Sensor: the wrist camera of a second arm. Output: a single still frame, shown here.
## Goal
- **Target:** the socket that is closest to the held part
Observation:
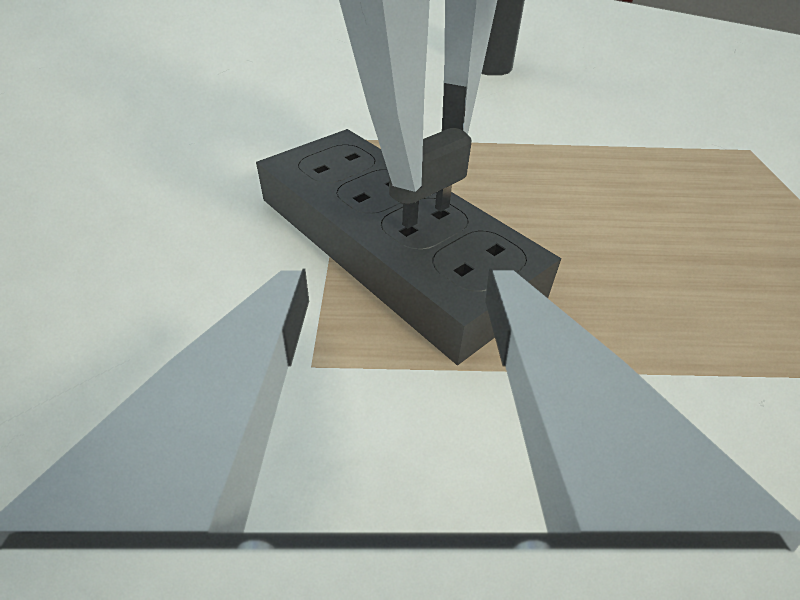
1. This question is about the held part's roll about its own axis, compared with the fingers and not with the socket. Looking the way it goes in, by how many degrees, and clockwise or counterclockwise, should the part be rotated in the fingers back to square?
It should be rotated 20° counterclockwise back to square.
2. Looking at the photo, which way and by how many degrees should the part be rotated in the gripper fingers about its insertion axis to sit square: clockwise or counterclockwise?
counterclockwise, 20°
